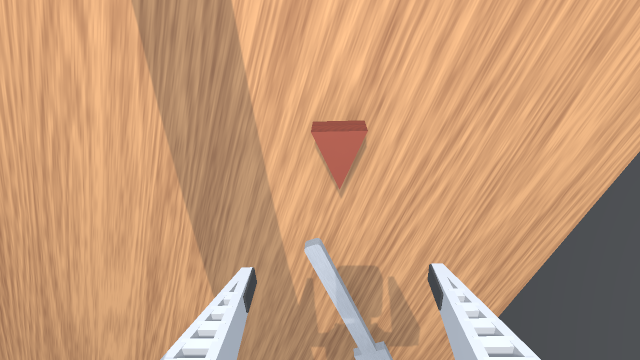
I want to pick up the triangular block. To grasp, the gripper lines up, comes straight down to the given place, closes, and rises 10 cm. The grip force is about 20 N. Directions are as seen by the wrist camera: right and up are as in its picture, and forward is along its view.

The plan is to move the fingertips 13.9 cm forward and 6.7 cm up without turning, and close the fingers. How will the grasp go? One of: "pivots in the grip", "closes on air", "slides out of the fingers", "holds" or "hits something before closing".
holds
